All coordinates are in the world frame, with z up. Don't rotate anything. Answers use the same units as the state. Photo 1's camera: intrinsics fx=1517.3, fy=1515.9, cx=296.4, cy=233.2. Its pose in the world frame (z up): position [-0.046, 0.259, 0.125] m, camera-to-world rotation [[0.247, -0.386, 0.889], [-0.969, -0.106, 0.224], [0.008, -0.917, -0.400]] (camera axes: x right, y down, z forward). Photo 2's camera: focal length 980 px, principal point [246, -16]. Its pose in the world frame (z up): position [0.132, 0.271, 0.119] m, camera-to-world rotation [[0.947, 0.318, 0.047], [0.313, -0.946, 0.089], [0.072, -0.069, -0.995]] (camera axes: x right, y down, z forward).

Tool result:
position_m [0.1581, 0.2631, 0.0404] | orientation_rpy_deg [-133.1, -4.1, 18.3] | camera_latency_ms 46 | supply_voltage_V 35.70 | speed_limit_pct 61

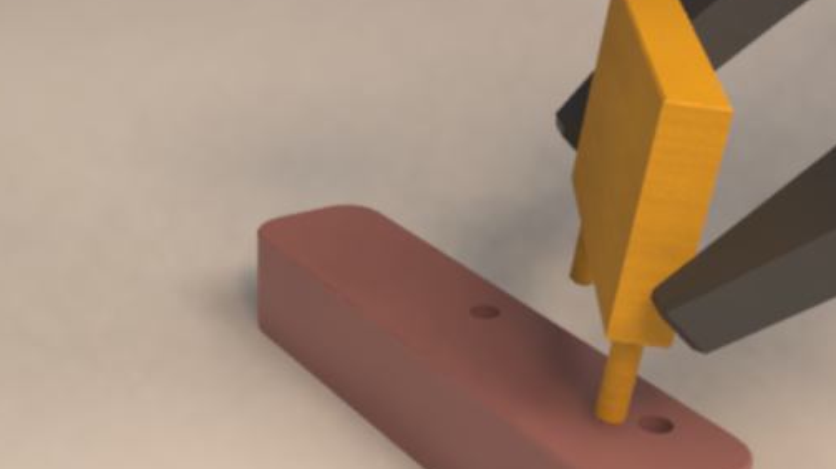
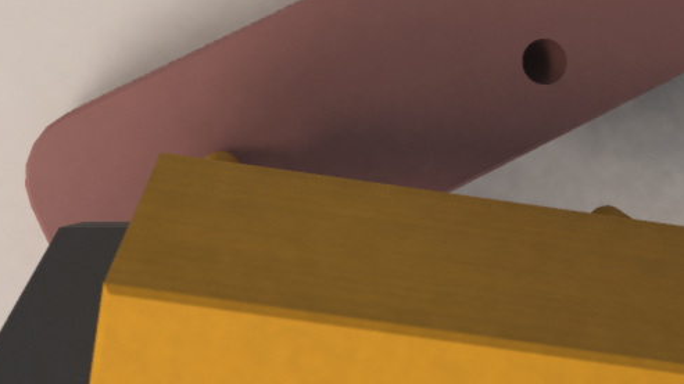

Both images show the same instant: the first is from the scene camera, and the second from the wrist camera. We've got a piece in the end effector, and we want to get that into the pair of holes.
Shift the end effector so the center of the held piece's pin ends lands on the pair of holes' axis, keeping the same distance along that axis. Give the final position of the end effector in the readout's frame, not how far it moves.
[0.1535, 0.2670, 0.0404]
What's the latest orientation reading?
[-133.1, -4.1, 18.3]
